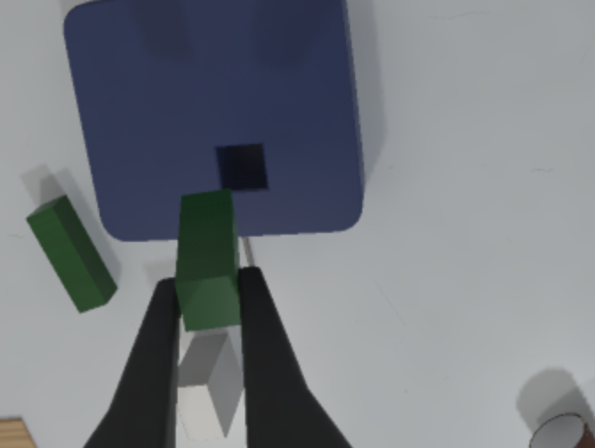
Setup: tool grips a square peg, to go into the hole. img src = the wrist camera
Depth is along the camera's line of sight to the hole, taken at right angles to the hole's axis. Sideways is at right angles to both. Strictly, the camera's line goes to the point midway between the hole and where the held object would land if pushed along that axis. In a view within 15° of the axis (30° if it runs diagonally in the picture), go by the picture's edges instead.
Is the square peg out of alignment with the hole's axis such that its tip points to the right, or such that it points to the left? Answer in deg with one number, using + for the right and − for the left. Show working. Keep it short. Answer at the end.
Tip at (209, 213)
30 mm back along its center line: (209, 272)
If it were straight, that would be at (180, 261)
The difference has a component of 30.8 px to the right
At about 4.24 px/mm, that's 30.8 / 4.24 = 7.3 mm
Its tail end leans asin(7.3 / 30) = 14° that way, so its tip points to the left
=> -14

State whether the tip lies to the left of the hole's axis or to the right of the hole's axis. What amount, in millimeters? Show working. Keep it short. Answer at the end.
Tip at (209, 213), hole at (241, 168)
Gap along the axis ≈ 42.5 mm
Pushed straight in, it lands at (240, 164)
Its miss has a component of 3.0 px to the left
Scale that way ≈ 3.09 px/mm
Offset = 3.0 / 3.09 = 1.0 mm
=> 1.0 mm left

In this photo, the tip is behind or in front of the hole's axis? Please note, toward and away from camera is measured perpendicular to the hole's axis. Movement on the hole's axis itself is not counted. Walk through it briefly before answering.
Tip at (209, 213), hole at (241, 168)
Gap along the axis ≈ 42.5 mm
Pushed straight in, it lands at (240, 164)
Its miss has a component of 2.9 px toward the viewer
Scale that way ≈ 2.87 px/mm
Offset = 2.9 / 2.87 = 1.0 mm
=> in front

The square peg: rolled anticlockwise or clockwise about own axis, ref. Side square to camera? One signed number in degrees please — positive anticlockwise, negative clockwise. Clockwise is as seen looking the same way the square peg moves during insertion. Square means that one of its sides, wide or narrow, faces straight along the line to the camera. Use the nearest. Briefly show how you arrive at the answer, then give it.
Across its tip, its midline runs from (185, 217) to (234, 210)
Square to the camera, that would run from (185, 213) to (234, 213)
So it's rolled about 9° anticlockwise
=> 9
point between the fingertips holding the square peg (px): (209, 278)
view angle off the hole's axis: 22°
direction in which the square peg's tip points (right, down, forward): [0.00, -0.44, 0.90]
